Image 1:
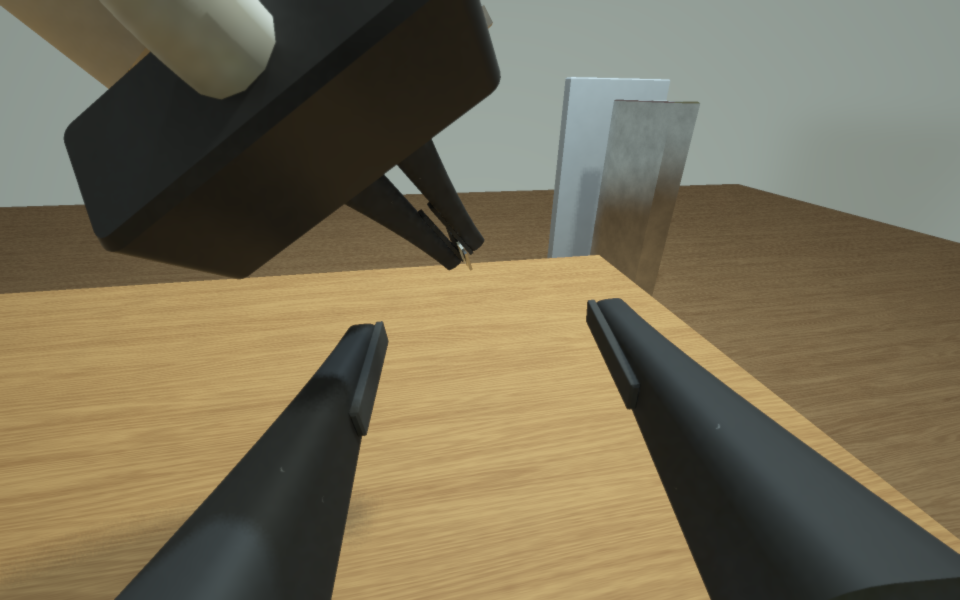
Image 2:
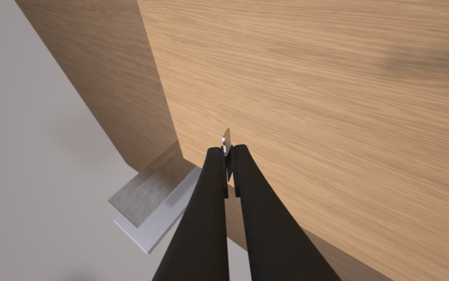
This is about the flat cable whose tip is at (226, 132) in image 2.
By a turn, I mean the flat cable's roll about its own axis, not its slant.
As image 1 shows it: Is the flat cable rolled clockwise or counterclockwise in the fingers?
clockwise
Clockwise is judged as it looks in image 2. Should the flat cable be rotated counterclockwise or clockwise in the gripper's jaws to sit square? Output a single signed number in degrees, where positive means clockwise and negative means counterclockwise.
-19
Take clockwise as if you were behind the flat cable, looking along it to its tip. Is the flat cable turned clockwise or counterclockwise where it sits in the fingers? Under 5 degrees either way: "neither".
counterclockwise
